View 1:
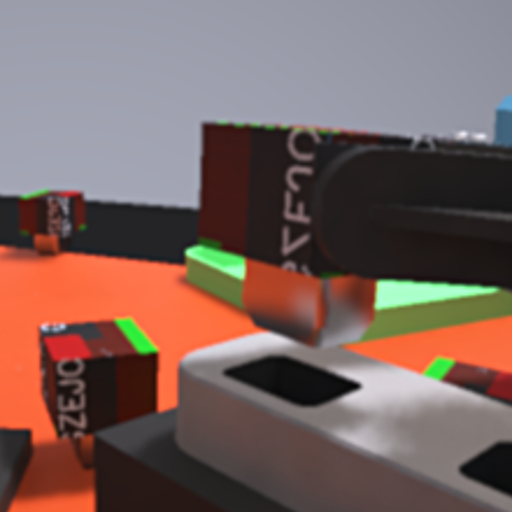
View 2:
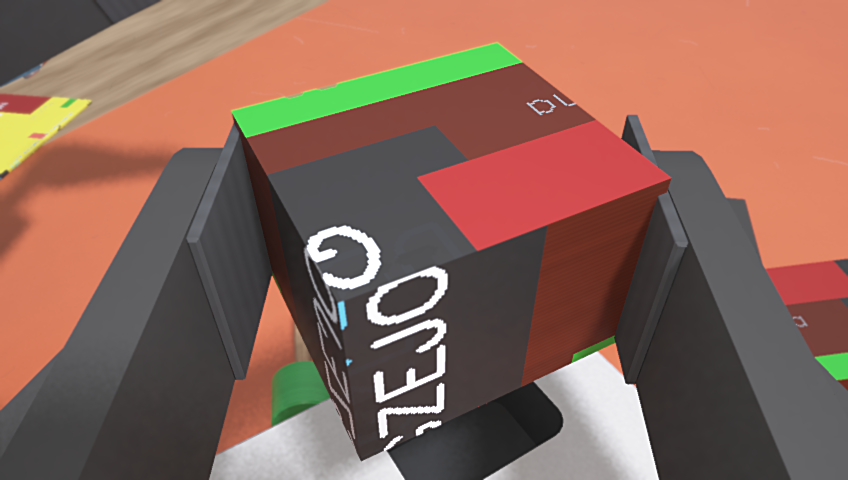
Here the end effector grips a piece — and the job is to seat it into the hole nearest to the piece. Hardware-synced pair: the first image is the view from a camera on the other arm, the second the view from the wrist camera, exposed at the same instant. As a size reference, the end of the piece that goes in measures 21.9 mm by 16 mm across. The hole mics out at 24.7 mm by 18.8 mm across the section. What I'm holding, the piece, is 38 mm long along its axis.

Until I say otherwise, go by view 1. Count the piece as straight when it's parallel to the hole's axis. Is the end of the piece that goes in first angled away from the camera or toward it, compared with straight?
toward
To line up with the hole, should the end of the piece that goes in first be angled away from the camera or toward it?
away
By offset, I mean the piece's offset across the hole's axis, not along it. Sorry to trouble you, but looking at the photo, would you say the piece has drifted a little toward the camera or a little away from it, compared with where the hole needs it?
toward
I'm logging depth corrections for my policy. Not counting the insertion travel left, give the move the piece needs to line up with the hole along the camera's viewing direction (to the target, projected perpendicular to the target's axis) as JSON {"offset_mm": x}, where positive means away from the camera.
{"offset_mm": 3.7}
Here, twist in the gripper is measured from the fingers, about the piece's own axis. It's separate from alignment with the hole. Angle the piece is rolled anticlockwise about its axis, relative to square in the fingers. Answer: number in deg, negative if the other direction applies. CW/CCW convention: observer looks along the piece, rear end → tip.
28
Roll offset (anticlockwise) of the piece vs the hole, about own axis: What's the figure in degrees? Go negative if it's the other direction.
-4
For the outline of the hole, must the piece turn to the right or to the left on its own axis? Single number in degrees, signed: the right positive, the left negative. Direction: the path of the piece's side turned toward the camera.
4
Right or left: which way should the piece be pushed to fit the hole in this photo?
It should be pushed to the left.
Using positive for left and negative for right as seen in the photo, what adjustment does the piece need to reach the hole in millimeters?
+2.0 mm
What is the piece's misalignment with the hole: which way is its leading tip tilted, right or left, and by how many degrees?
Left, 2 degrees
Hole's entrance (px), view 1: [291, 378]
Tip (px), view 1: [305, 332]
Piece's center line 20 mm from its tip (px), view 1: [314, 226]
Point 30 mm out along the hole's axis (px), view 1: [299, 228]
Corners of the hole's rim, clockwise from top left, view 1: [214, 372], [278, 352], [369, 385], [308, 410]
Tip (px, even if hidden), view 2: [434, 375]
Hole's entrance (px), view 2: [465, 417]
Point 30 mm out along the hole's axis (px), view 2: [464, 267]
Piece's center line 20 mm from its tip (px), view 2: [435, 272]
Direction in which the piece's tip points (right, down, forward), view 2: [0.01, 0.73, 0.69]
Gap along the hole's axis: 11.0 mm
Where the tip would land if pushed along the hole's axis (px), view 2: [436, 422]
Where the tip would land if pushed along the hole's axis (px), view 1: [301, 386]
